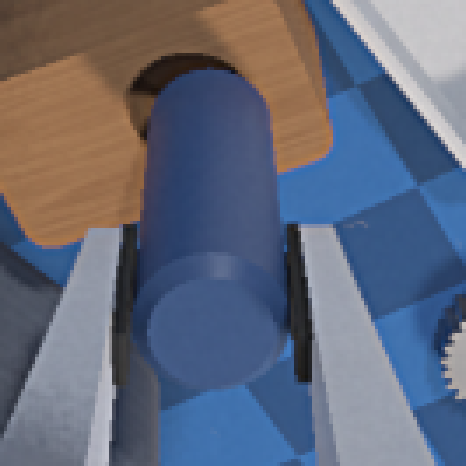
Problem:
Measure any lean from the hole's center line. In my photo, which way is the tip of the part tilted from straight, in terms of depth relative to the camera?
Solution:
Away from the camera

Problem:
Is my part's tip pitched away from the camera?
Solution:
Yes.

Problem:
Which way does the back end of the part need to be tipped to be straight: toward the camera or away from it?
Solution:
The back end needs to be tipped away from the camera.

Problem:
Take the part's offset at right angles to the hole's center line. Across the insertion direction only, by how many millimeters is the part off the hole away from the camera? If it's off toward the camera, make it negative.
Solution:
+1.4 mm

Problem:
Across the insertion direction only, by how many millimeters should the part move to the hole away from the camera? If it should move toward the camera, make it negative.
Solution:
-1.4 mm

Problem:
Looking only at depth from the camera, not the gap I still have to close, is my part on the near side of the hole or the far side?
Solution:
It's on the far side.

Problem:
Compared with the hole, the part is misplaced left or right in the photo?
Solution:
Right
